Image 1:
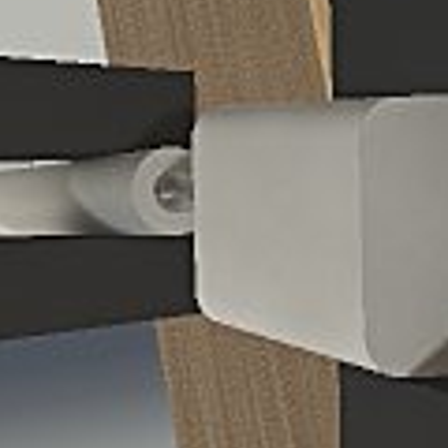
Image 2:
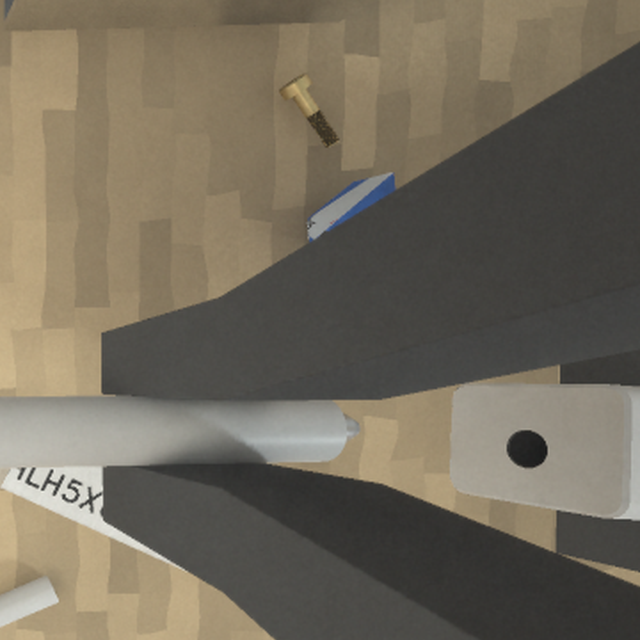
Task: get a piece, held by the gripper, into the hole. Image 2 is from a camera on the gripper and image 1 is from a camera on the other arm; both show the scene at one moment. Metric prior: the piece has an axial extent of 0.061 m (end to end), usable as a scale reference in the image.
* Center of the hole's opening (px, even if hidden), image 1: (330, 220)
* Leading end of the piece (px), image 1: (195, 189)
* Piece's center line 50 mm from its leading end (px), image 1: (26, 201)
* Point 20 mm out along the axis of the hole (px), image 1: (218, 206)
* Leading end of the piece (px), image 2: (352, 427)
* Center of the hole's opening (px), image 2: (526, 449)
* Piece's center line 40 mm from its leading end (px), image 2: (56, 431)
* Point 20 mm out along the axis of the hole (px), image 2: (390, 440)
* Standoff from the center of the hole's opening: 25.4 mm
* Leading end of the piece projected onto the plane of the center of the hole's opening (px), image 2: (526, 438)
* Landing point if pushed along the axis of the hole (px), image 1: (330, 201)
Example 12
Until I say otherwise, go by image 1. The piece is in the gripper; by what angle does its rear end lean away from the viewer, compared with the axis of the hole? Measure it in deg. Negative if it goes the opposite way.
-1
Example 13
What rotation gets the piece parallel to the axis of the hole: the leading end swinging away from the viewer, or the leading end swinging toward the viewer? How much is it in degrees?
Toward, 1°
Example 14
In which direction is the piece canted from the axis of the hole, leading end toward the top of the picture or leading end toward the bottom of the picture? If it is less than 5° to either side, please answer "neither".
neither
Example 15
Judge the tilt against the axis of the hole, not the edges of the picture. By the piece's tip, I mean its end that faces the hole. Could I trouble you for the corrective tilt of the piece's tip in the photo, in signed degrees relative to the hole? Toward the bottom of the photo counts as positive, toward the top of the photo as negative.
+4°
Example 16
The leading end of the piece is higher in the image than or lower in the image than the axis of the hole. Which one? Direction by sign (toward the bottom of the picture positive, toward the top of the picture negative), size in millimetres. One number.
-1.4
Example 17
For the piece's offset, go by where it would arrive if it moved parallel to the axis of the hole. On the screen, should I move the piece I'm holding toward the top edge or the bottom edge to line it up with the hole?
bottom
